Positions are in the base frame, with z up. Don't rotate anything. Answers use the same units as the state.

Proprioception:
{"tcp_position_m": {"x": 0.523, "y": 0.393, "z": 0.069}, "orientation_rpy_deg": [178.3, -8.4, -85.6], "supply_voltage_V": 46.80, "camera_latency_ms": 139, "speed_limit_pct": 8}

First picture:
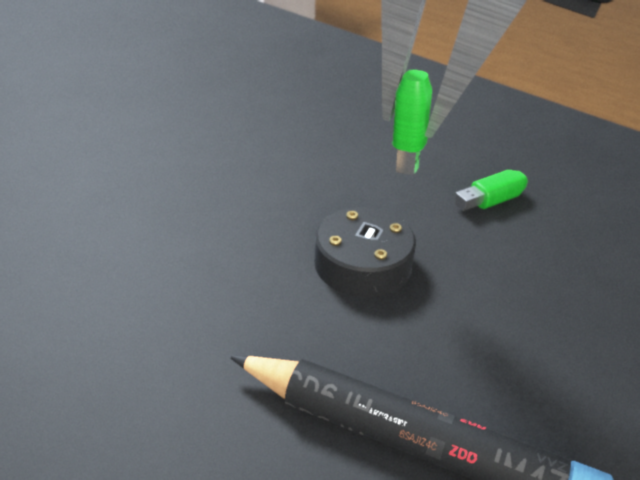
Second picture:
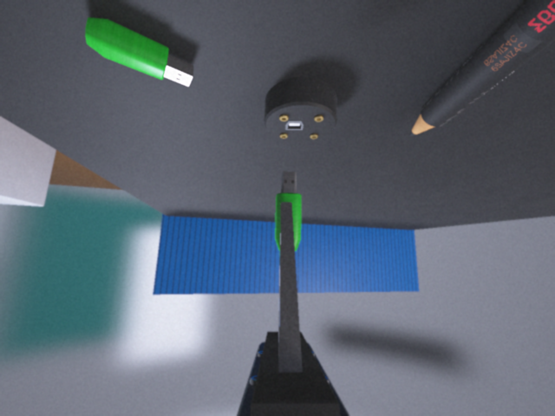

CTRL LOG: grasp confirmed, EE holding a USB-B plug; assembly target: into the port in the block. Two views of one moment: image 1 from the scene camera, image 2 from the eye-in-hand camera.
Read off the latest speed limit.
8%
